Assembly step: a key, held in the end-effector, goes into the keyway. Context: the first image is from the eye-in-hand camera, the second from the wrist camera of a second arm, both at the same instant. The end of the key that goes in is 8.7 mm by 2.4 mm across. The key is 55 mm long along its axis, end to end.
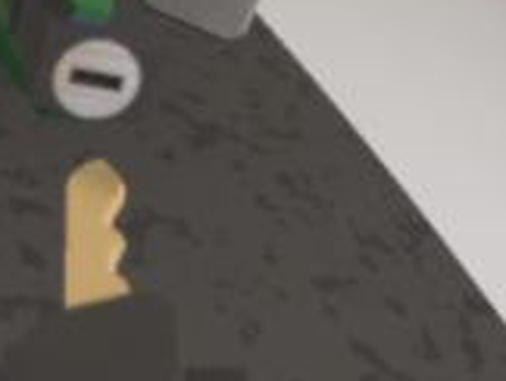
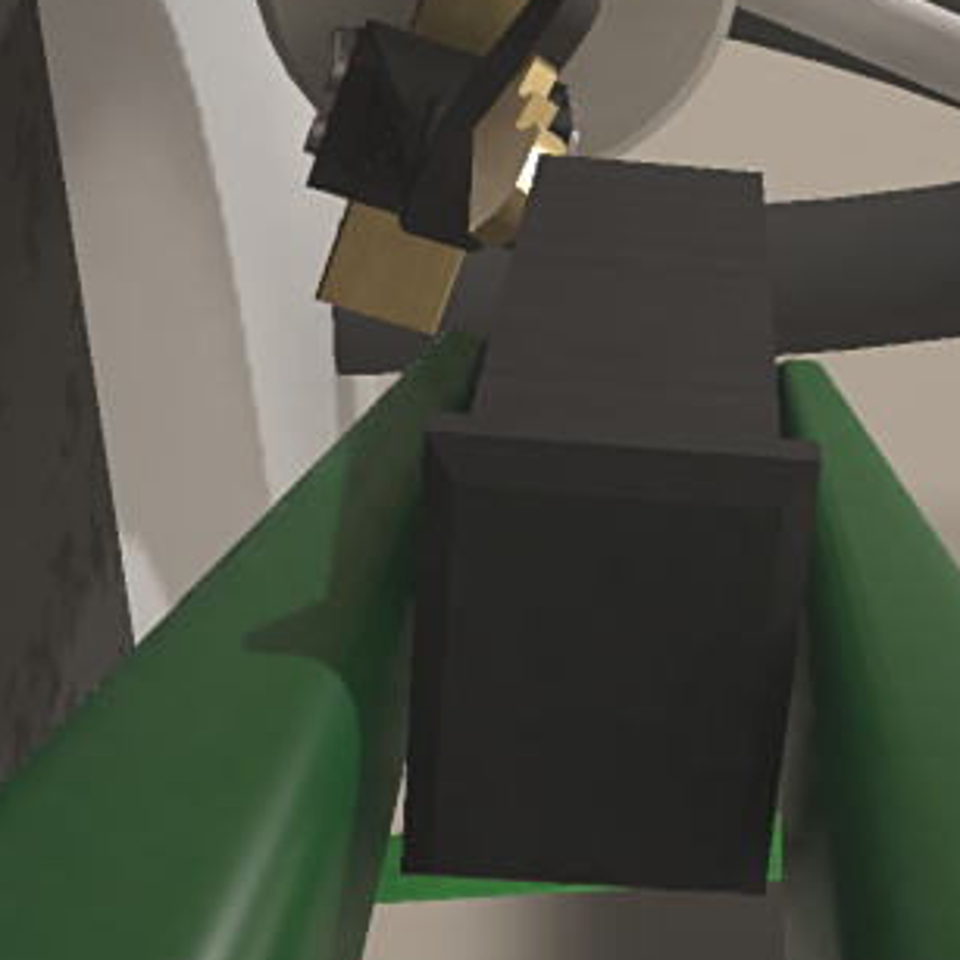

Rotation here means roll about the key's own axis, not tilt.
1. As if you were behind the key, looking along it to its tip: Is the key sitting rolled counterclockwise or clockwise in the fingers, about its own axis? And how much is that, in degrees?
counterclockwise, 18°
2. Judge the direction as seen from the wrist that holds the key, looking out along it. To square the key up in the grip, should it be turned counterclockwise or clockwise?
clockwise
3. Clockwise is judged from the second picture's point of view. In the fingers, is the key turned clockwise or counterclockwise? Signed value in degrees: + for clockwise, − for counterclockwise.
18
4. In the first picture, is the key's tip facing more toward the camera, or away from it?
away
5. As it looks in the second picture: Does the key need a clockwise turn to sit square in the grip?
no
